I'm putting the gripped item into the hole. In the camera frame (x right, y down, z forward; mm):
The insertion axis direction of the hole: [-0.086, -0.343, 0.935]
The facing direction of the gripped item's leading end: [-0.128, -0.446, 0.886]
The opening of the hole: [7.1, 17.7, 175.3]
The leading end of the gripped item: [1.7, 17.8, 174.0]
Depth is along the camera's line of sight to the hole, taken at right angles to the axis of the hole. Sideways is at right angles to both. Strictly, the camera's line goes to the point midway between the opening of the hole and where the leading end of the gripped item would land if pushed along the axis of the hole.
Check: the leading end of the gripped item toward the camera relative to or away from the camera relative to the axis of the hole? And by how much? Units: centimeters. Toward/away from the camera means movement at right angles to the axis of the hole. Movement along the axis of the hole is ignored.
toward, 0.16 cm
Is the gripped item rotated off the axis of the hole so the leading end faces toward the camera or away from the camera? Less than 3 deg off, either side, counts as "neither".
toward
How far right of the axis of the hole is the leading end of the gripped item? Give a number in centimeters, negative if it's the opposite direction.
-0.52
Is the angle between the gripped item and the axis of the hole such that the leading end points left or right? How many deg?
left, 1 deg
